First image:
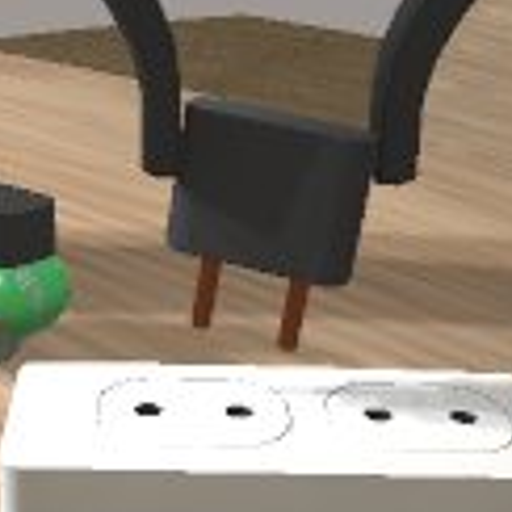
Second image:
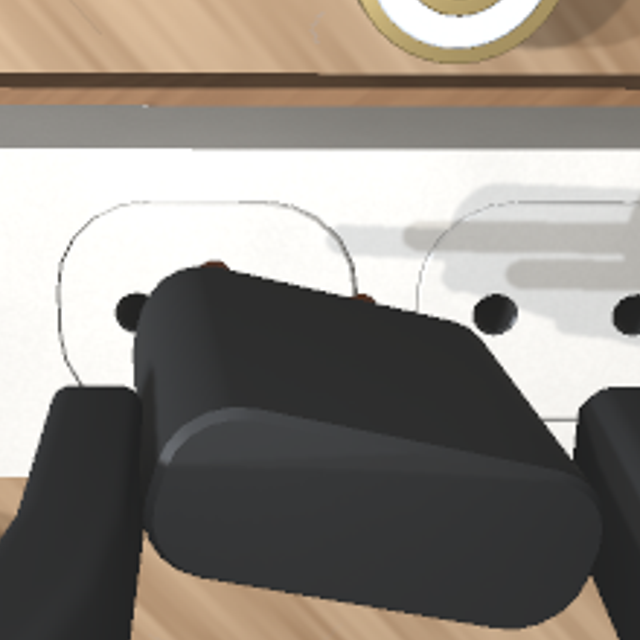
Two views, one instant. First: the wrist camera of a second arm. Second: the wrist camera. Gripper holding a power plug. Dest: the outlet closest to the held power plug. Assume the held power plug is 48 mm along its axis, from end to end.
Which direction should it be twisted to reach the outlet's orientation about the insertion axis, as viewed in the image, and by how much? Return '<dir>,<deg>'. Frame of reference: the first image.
counterclockwise,16
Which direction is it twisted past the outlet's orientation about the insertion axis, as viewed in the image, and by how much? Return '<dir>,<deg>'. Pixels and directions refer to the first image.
clockwise,16
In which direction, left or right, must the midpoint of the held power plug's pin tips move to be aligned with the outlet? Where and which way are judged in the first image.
left
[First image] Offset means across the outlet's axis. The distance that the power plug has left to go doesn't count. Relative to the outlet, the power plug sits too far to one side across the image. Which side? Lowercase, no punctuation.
right
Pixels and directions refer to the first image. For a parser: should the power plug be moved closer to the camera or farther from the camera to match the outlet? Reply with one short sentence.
It should be moved closer to the camera.
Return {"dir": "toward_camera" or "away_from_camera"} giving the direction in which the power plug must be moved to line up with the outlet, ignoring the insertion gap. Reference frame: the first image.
{"dir": "toward_camera"}
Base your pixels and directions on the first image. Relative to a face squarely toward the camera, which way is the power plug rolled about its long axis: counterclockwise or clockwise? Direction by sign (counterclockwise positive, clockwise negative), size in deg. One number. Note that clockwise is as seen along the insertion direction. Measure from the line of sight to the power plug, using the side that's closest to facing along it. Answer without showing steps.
-8
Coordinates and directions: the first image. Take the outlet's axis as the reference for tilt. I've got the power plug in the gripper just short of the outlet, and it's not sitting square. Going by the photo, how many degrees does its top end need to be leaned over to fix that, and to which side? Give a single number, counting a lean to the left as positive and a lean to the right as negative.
7°
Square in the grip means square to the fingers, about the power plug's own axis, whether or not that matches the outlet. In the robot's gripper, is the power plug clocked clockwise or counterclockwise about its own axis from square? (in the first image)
clockwise
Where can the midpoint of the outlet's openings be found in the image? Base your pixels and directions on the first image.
(193, 410)
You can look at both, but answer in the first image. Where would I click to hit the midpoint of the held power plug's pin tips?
(243, 337)
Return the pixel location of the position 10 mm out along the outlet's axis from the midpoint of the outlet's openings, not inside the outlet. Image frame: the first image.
(195, 366)
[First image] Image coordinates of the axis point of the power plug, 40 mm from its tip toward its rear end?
(276, 154)
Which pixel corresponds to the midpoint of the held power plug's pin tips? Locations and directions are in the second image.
(287, 291)
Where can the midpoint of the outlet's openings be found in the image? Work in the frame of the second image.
(207, 313)
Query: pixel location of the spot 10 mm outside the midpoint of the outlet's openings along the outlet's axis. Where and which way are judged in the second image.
(204, 347)
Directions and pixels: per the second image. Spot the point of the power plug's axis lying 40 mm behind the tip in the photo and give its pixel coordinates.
(362, 476)
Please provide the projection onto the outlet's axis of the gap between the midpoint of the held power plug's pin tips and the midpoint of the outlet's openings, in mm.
13 mm
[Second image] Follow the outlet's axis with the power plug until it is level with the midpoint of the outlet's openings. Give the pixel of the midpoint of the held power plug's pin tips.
(283, 252)
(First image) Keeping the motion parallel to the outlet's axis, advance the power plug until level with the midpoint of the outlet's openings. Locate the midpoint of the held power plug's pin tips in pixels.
(240, 392)
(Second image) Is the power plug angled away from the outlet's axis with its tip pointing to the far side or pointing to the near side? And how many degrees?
0°
